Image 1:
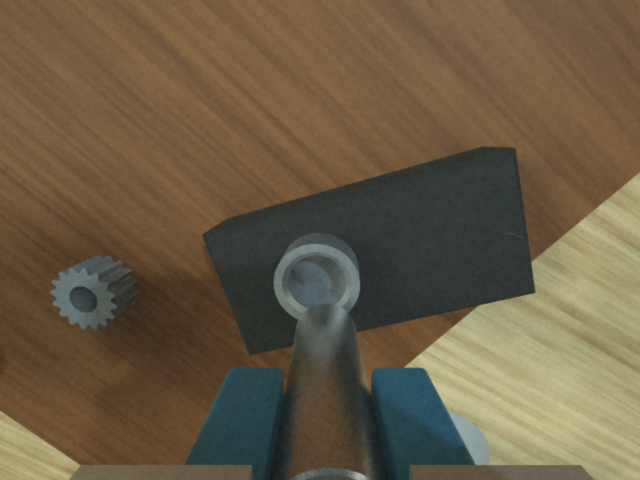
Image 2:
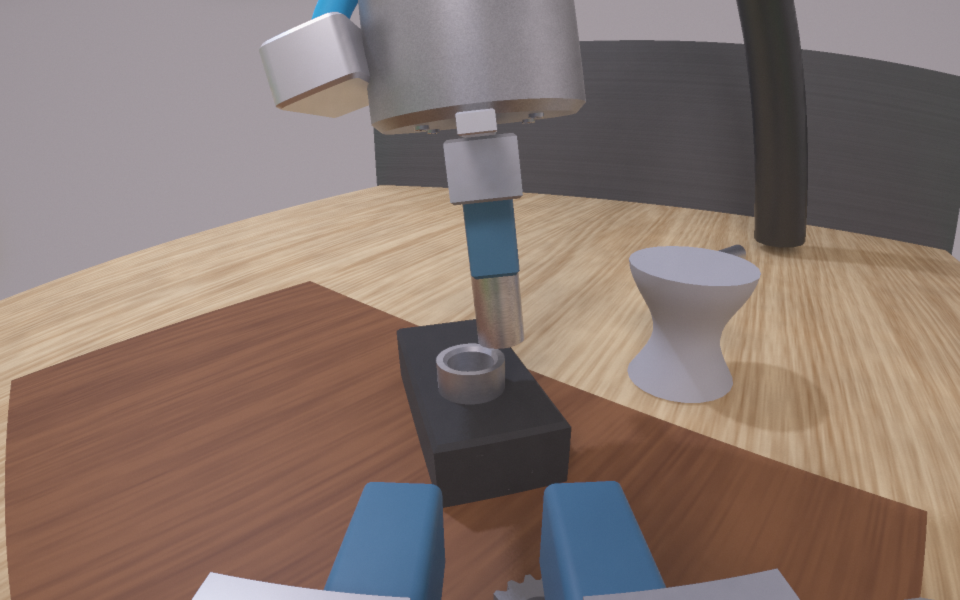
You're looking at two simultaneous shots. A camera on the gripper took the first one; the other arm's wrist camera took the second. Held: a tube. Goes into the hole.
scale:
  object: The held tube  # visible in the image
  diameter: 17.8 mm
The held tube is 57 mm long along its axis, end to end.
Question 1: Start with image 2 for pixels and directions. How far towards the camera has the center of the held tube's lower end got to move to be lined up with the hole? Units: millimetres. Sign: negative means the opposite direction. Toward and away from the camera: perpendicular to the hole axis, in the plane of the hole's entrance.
3.0
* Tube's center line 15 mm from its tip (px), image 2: [497, 302]
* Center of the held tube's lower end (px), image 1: [325, 331]
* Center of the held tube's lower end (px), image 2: [501, 339]
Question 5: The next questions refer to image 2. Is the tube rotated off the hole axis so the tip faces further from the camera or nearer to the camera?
Nearer
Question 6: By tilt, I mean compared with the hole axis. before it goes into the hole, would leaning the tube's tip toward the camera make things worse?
yes
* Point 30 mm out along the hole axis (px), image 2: [467, 284]
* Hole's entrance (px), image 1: [316, 285]
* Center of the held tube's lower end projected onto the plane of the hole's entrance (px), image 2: [501, 354]
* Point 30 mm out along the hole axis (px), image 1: [305, 340]
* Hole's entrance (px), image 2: [470, 358]
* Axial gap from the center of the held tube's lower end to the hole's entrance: 6.3 mm
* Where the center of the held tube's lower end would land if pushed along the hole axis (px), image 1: [326, 321]
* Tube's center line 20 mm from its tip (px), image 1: [326, 370]
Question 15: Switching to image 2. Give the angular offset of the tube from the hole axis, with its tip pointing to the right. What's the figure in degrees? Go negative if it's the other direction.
5
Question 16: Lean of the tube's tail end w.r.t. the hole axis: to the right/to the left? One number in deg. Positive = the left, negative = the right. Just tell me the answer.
5
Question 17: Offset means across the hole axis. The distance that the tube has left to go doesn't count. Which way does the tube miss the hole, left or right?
right
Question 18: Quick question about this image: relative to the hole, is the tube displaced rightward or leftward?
It's displaced rightward.
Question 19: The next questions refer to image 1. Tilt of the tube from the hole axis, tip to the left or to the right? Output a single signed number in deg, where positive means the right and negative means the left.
-3
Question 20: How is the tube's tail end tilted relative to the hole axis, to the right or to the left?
Right
